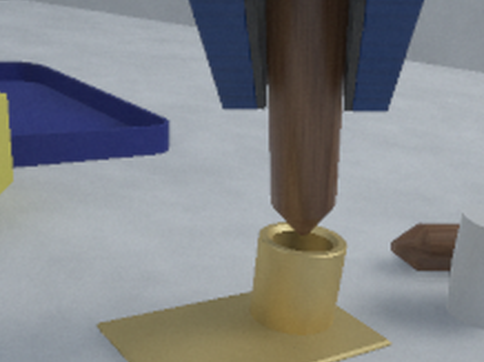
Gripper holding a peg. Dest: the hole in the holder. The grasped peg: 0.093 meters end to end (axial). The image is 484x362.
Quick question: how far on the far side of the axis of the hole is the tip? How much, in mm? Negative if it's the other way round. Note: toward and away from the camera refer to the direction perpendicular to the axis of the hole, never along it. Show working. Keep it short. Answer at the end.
Tip at (302, 229), hole at (303, 237)
Gap along the axis ≈ 3.5 mm
Pushed straight in, it lands at (301, 241)
Its miss has a component of 3.7 px nearer to the camera
Scale that way ≈ 1.24 px/mm
Offset = 3.7 / 1.24 = 3.0 mm
=> -3.0

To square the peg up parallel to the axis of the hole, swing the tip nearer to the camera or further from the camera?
nearer

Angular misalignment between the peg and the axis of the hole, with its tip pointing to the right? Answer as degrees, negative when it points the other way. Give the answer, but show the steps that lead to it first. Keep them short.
Tip at (302, 229)
50 mm back along its center line: (306, 61)
If it were straight, that would be at (330, 42)
The difference has a component of 20.6 px to the left
At about 4.14 px/mm, that's 20.6 / 4.14 = 5.0 mm
Its tail end leans asin(5.0 / 50) = 6° that way, so its tip points to the right
=> +6
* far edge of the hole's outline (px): (304, 227)
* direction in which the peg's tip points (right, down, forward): [0.01, 0.65, 0.76]
